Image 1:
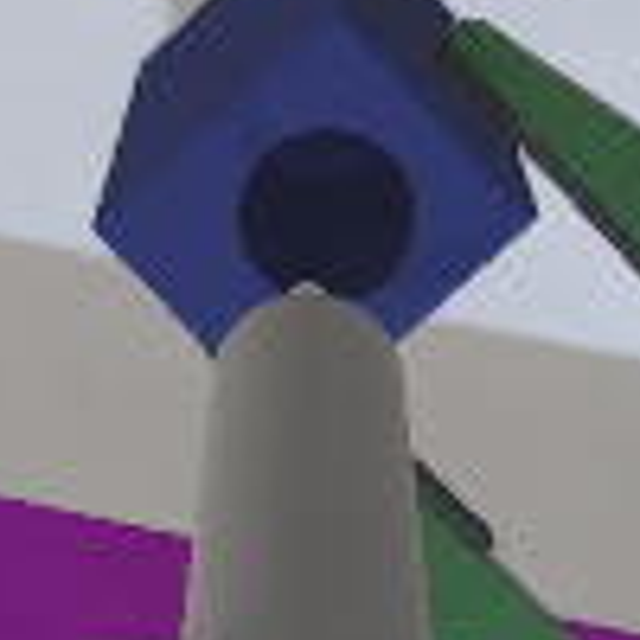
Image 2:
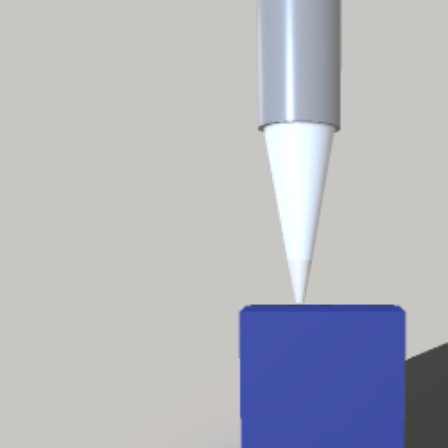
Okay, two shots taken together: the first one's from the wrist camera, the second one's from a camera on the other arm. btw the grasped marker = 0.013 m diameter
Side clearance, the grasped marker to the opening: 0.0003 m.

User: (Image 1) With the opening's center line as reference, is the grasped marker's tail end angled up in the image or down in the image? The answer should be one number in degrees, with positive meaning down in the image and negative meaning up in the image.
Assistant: 0.0
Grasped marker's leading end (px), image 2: (300, 302)
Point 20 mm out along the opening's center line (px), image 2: (329, 179)
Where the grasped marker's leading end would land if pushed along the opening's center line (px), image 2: (300, 305)
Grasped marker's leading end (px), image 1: (308, 288)
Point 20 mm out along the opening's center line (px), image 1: (328, 282)
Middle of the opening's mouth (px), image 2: (329, 305)
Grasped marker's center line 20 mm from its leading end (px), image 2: (299, 175)
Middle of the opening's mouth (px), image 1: (327, 217)

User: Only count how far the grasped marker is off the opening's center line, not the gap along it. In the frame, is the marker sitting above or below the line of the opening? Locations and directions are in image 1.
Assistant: Below

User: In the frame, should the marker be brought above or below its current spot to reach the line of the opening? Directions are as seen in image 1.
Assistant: Above
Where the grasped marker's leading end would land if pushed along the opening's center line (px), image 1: (308, 287)
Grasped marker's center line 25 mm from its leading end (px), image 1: (307, 378)
